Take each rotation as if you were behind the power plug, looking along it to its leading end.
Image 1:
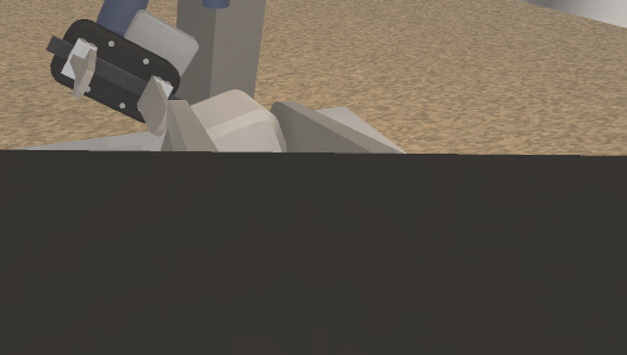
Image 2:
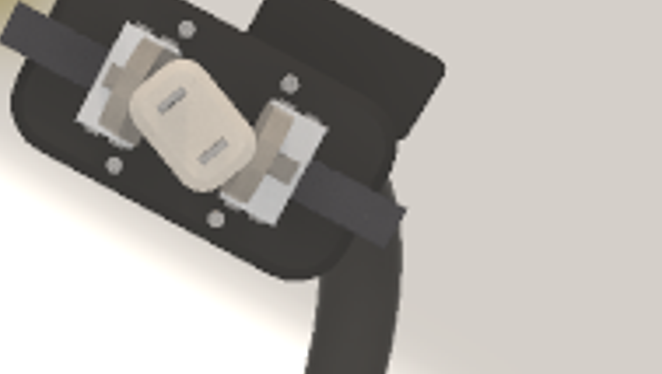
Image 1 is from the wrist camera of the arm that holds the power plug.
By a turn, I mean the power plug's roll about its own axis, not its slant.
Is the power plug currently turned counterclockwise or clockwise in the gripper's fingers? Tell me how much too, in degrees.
22° counterclockwise

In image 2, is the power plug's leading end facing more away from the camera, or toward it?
Toward
